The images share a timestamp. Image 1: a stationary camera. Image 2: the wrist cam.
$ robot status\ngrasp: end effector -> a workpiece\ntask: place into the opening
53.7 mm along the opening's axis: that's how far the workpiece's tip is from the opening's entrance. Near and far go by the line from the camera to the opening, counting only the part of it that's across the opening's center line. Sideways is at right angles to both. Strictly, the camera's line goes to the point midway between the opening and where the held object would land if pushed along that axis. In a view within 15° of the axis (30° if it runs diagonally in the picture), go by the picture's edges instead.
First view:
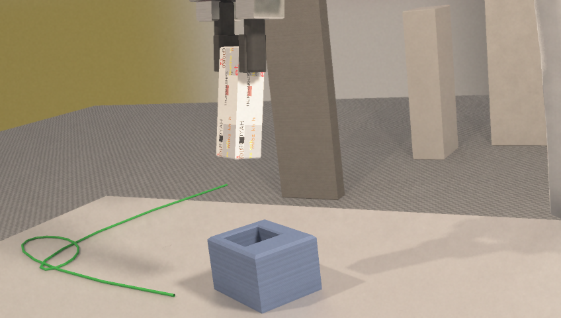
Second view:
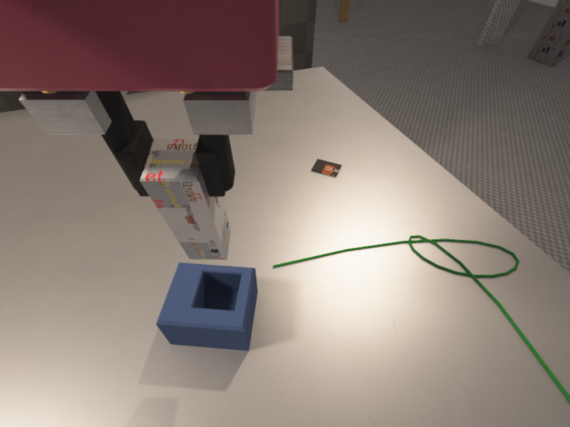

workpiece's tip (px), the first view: [238, 157]
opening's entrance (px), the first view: [251, 235]
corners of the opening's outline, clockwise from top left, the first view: [222, 236], [257, 225], [281, 233], [245, 246]
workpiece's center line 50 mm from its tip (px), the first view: [241, 81]
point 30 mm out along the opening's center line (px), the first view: [246, 192]
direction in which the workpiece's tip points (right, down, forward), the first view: [-0.04, 1.00, 0.09]
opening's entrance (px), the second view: [218, 289]
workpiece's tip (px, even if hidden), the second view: [211, 243]
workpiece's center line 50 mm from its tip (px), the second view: [189, 192]
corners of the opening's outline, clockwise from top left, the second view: [203, 270], [241, 273], [234, 310], [192, 306]
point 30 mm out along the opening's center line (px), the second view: [211, 265]
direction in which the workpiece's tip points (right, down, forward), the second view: [-0.01, 0.51, 0.86]
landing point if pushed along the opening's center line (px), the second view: [223, 289]
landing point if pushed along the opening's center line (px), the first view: [248, 234]

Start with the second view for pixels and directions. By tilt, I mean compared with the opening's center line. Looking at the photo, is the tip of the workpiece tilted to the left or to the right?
To the right.

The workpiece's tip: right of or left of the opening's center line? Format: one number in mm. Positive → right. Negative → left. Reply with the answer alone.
3.7

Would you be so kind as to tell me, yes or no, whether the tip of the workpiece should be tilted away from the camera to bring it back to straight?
No

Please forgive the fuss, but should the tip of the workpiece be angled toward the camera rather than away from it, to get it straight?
Yes

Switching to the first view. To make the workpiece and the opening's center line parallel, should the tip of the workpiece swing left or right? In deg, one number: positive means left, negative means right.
-9
